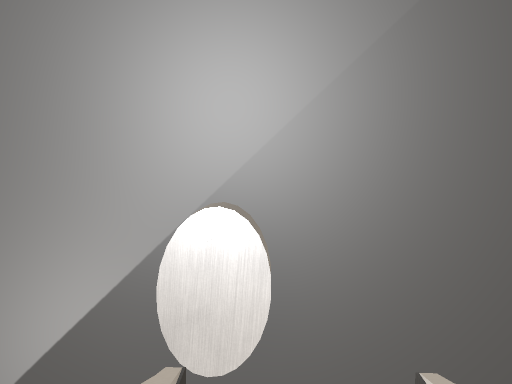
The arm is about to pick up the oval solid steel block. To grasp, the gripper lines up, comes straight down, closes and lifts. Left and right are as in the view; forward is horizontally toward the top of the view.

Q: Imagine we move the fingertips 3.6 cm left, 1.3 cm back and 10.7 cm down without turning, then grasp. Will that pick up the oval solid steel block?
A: Yes

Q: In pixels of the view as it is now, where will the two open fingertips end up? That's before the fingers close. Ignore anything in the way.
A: [152, 308] and [280, 311]

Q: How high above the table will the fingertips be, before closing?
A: 0.6 cm

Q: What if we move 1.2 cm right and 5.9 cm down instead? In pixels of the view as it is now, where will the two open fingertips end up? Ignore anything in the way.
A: [239, 313] and [401, 316]

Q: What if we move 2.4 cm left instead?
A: [102, 377] and [329, 382]

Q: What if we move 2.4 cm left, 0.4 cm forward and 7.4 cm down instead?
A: [159, 293] and [308, 296]

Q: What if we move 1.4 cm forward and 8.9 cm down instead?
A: [217, 264] and [358, 267]
